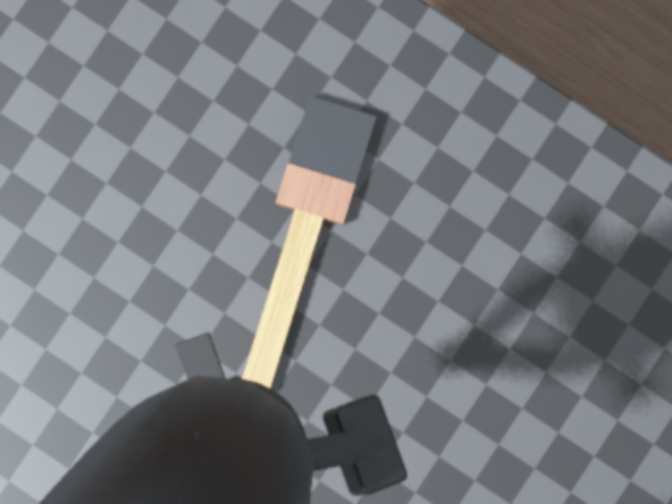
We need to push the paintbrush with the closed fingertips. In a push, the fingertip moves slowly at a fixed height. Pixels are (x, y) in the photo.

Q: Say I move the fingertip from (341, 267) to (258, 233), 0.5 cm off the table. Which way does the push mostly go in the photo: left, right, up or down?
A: left

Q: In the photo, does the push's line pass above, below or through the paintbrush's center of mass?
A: Below it

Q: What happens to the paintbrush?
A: It slides, and turns clockwise by about 35° (seen from above).
